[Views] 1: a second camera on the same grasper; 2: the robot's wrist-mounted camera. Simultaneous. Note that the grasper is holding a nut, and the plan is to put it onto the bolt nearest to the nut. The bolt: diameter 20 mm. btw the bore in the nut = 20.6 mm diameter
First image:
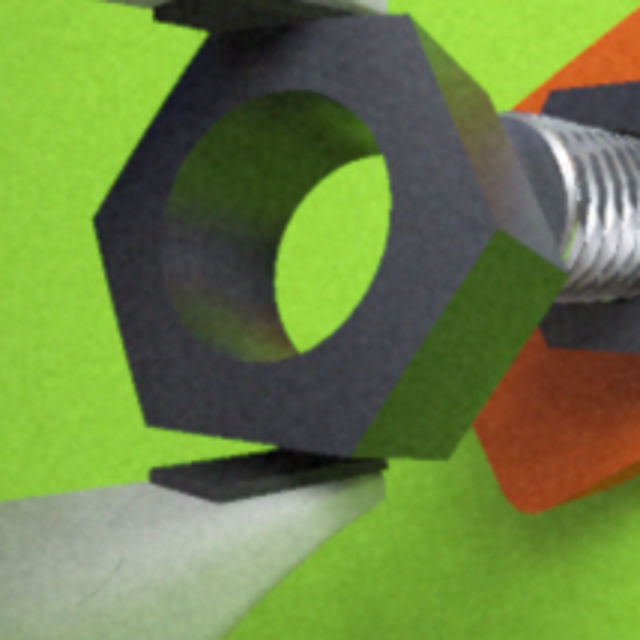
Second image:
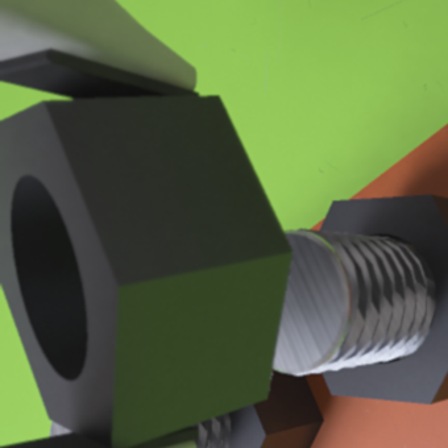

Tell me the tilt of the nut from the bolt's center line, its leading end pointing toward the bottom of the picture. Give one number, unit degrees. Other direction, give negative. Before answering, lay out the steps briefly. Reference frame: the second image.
Leading end at (205, 250)
10 mm back along its center line: (117, 266)
If it were straight, that would be at (131, 247)
The difference has a component of 19.2 px toward the bottom of the picture
At about 9.7 px/mm, that's 19.2 / 9.7 = 2.0 mm
Its back end leans asin(2.0 / 10) = 12° that way, so its leading end points toward the top of the picture
=> -12
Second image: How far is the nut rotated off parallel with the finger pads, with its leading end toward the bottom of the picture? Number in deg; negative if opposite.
-11
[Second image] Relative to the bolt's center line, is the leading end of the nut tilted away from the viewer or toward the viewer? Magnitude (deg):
toward, 17°
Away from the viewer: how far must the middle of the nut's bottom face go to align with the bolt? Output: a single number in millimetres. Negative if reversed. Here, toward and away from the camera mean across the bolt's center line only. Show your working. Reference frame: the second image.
The second image: leading end at (205, 250), bolt at (287, 301)
The first image: leading end at (372, 267), bolt at (493, 206)
Let g be the gap along the axis, d the offset away from the second image's camera, and s the offset downward in the second image
s ≈ -6.1 mm
In the second image it looks 9.1 mm out along the axis: 0.65 g + 0.76 d + 0.04 s = 9.1
In the first image it looks 10.3 mm out along the axis: 0.63 g - 0.77 d + 0.07 s = 10.3
Solving: g = 15.7 mm, d = -1.1 mm
=> 1.1
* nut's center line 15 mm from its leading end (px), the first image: (281, 228)
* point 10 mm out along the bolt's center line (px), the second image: (233, 303)
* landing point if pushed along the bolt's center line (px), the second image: (294, 255)
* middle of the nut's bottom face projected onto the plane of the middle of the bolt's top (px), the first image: (484, 268)
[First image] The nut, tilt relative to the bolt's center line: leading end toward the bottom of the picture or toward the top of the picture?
down
